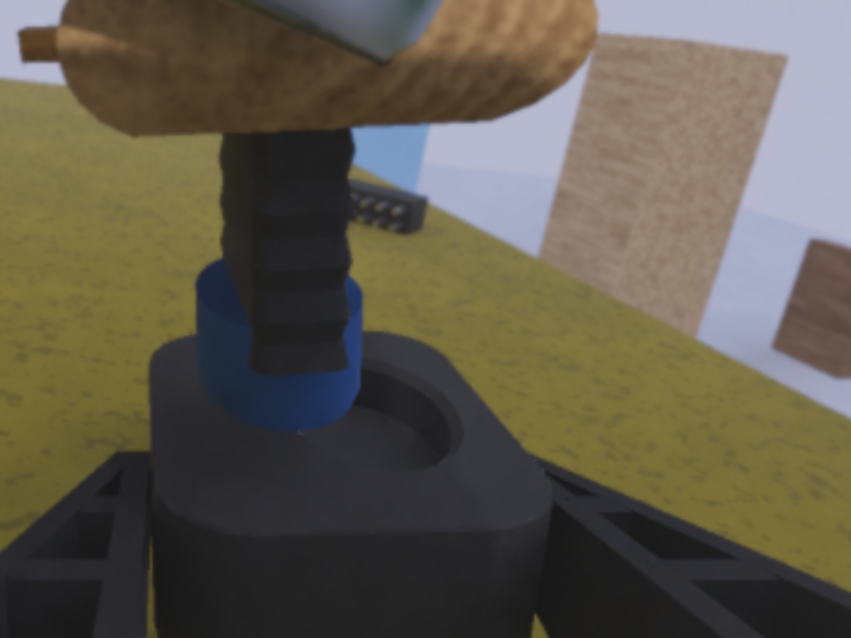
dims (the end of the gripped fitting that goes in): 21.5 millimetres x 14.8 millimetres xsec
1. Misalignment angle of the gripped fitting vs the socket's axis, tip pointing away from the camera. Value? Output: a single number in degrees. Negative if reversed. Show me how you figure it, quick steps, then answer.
If it were straight, the gripped fitting would be seen about 64° from end-on
It's seen about 64° from end-on
Its tail end leans 64 - 64 = 0°
Answer: 0
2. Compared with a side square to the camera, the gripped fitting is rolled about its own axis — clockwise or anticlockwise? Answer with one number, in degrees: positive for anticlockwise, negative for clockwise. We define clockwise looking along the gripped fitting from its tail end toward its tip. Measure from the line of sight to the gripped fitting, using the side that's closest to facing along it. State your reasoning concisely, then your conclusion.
Across its tip, its midline runs from [202, 380] to [349, 371]
Square to the camera, that would run from [202, 374] to [351, 377]
So it's rolled about 10° anticlockwise
Answer: 10
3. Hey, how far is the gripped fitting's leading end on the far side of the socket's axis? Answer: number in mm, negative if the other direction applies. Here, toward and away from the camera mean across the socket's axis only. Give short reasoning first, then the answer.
Tip at [276, 376], socket at [367, 405]
Gap along the axis ≈ 7.4 mm
Pushed straight in, it lands at [273, 446]
Its miss has a component of 49.5 px nearer to the camera
Scale that way ≈ 4.85 px/mm
Offset = 49.5 / 4.85 = 10.2 mm
Answer: -10.2
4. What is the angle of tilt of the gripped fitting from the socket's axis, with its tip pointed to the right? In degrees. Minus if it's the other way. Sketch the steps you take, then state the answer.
Tip at [276, 376]
30 mm back along its center line: [277, 50]
If it were straight, that would be at [290, 50]
The difference has a component of 12.6 px to the left
At about 12.0 px/mm, that's 12.6 / 12.0 = 1.0 mm
Its tail end leans asin(1.0 / 30) = 2° that way, so its tip points to the right
Answer: 2
